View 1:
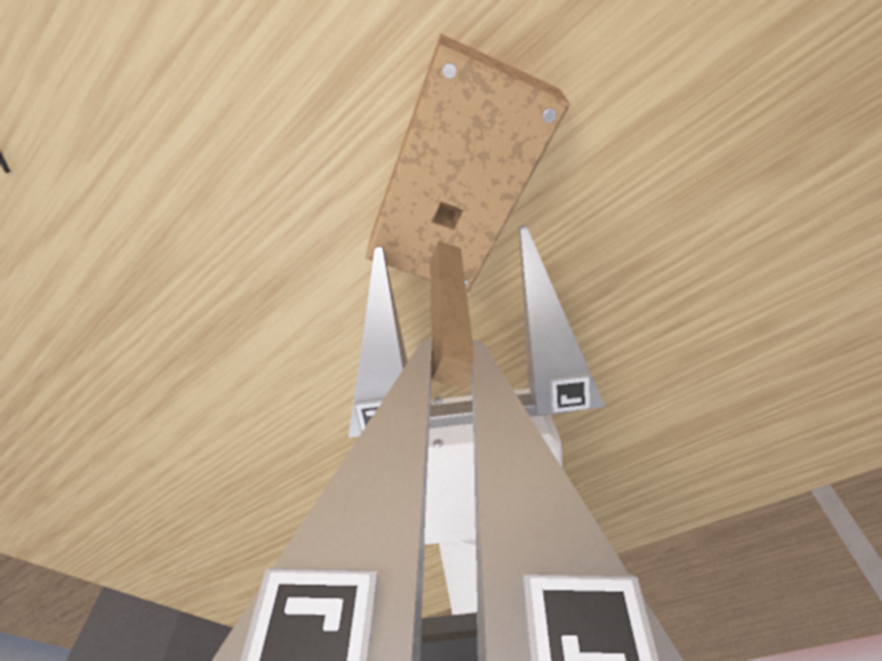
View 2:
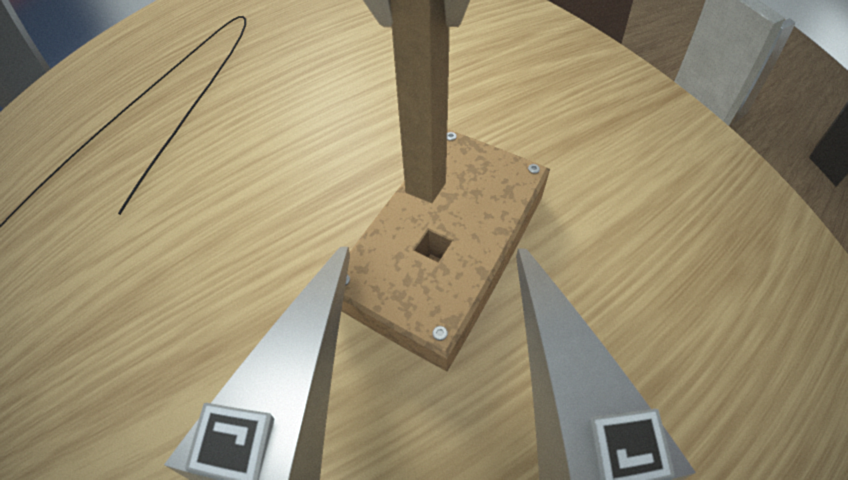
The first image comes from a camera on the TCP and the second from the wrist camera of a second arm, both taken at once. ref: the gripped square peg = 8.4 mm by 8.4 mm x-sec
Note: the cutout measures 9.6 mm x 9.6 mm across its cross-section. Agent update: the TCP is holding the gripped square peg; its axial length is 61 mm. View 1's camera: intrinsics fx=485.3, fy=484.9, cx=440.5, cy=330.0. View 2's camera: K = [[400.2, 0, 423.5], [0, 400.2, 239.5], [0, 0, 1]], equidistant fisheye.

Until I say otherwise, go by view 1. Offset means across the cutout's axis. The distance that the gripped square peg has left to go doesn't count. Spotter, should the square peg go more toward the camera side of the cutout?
No
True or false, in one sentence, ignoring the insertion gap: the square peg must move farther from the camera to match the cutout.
True, it must move farther from the camera.
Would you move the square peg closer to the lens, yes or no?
No
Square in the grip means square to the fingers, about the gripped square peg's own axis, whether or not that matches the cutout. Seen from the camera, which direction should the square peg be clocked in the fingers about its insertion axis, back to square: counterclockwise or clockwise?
counterclockwise
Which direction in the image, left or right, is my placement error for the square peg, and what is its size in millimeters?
Left, 1.0 mm
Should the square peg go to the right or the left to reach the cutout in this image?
The right
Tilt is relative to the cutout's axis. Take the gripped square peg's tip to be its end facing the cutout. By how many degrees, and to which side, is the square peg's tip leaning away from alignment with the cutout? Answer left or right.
2 degrees, left
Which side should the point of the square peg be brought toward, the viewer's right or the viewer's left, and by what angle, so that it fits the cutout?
The viewer's right, 2°
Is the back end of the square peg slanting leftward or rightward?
It slants rightward.
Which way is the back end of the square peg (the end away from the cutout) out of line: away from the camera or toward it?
Toward it
